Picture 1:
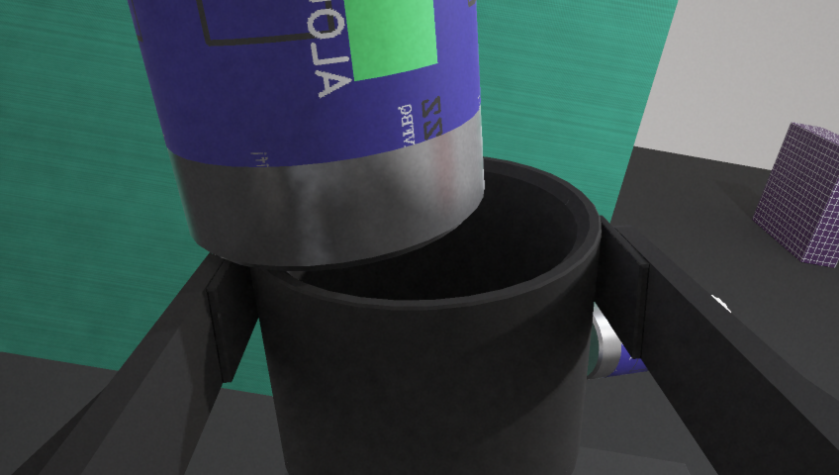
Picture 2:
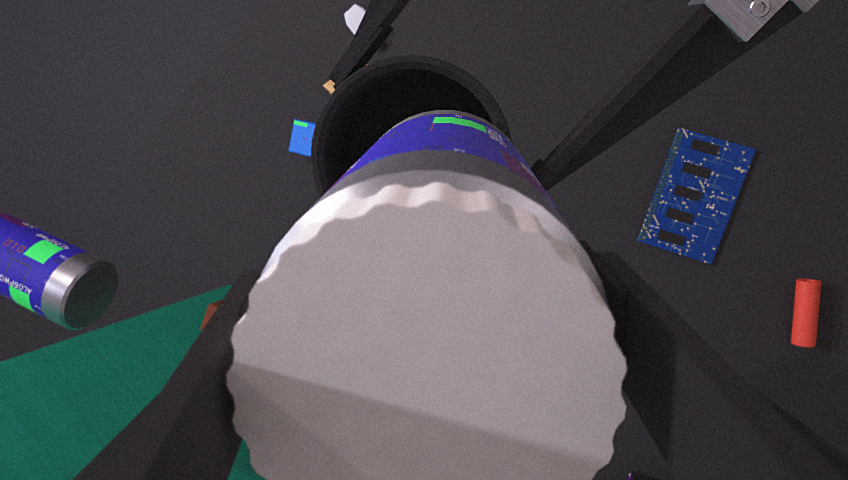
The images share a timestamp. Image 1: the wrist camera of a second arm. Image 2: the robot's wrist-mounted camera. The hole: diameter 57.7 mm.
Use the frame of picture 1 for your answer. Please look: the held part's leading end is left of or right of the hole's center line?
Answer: left

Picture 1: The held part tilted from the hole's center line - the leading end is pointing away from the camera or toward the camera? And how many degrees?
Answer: toward, 1°

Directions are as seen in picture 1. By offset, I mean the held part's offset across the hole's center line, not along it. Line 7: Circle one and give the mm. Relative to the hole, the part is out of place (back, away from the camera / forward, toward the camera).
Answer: Back, away from the camera, 1.7 mm

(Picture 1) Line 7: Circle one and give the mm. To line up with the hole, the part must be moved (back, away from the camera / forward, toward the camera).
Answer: Forward, toward the camera, 1.7 mm

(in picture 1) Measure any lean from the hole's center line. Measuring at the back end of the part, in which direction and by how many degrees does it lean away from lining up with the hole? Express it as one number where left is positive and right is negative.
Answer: +3°

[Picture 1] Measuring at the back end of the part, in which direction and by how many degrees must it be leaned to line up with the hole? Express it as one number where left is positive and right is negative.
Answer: -3°

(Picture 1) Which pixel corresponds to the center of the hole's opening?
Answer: [422, 212]

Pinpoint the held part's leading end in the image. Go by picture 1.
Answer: [339, 205]

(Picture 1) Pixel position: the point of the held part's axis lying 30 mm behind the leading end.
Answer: [315, 43]

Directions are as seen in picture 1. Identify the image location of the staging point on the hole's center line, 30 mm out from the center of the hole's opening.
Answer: [415, 50]

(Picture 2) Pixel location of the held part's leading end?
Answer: [444, 195]

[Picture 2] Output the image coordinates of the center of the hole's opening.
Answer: [410, 160]

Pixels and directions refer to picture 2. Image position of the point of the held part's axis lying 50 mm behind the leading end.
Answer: [440, 235]

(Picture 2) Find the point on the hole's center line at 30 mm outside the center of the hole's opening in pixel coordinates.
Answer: [400, 171]

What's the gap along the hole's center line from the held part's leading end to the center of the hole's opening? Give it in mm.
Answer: 1.7 mm

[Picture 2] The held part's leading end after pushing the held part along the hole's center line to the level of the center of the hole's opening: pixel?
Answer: [444, 194]

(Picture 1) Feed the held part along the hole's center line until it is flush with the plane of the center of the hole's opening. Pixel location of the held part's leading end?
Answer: [340, 213]

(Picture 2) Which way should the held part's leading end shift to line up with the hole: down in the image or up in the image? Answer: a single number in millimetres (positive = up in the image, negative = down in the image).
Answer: +10.9

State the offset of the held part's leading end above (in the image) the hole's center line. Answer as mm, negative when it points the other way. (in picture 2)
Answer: -10.9
